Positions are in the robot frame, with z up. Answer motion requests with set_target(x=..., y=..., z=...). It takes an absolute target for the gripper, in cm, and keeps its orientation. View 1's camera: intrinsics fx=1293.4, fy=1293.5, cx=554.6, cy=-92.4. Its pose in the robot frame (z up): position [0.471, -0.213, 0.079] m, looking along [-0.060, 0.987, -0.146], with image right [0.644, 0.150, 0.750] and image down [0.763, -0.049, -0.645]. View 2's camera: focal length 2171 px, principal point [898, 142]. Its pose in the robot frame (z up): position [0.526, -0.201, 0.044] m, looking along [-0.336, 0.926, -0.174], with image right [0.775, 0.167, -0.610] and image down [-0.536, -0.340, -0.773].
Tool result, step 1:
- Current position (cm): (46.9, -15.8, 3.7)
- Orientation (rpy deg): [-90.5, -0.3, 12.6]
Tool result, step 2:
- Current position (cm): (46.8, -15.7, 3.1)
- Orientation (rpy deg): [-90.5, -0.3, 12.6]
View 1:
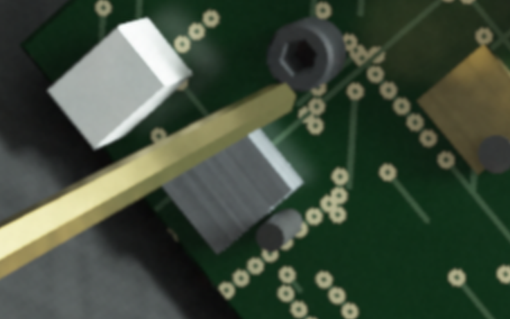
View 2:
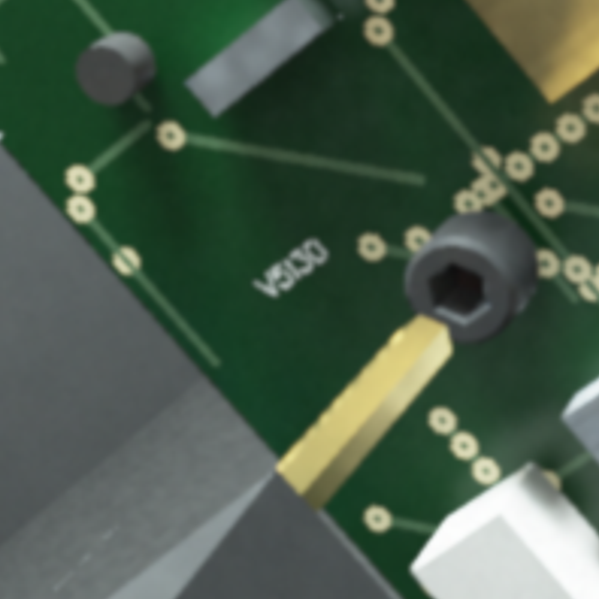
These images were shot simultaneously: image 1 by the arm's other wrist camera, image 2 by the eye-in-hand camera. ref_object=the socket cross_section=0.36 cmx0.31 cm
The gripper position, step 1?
(46.9, -15.8, 3.7)
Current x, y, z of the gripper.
(46.8, -15.7, 3.1)
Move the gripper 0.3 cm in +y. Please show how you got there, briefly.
Now at (46.8, -15.7, 3.1)
Move by (0.0, 0.3, 0.0)
x: 46.8 + 0.0 = 46.8
y: -15.7 + 0.3 = -15.4
z: 3.1 + 0.0 = 3.1
Answer: set_target(x=46.8, y=-15.4, z=3.1)
